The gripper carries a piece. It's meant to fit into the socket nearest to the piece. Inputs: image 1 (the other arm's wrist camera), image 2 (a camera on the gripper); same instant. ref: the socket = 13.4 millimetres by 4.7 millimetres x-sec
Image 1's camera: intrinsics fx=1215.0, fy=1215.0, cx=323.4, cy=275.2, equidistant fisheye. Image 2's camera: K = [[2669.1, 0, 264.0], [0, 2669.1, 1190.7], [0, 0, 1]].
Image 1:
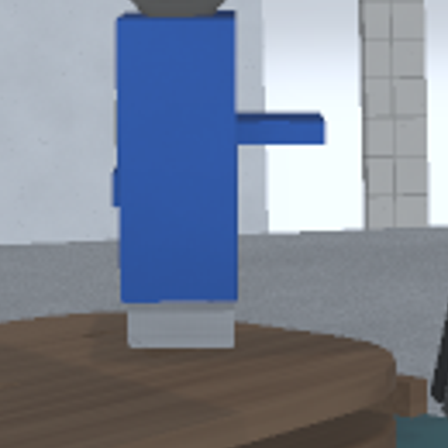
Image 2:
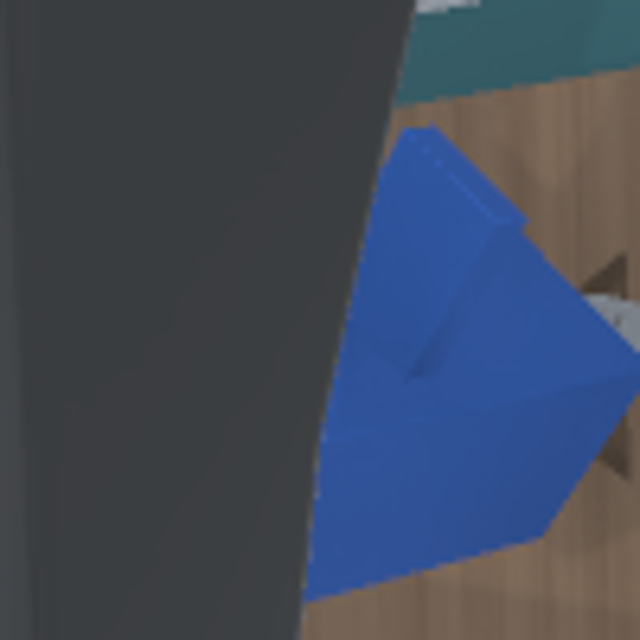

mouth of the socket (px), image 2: [598, 368]
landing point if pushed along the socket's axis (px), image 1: [182, 347]
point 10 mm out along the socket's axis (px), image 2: [482, 376]
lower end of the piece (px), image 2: [591, 368]
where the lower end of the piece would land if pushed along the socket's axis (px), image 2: [597, 368]

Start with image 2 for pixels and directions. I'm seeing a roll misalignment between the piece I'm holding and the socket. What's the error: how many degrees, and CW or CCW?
43° CW

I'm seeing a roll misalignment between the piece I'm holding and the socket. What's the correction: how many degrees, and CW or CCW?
43° CCW
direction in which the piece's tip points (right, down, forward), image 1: [-0.02, 0.96, 0.28]

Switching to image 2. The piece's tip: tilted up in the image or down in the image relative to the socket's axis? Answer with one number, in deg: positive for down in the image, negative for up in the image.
-5
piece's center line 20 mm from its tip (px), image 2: [385, 412]

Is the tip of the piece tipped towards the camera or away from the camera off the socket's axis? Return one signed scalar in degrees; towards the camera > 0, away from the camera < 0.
-7

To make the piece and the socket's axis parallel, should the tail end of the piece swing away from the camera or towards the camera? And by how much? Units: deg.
away, 7 deg
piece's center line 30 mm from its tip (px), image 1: [178, 88]
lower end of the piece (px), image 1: [182, 342]

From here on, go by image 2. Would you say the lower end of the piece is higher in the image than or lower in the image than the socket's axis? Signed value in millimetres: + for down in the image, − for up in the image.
0
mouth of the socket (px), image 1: [182, 347]
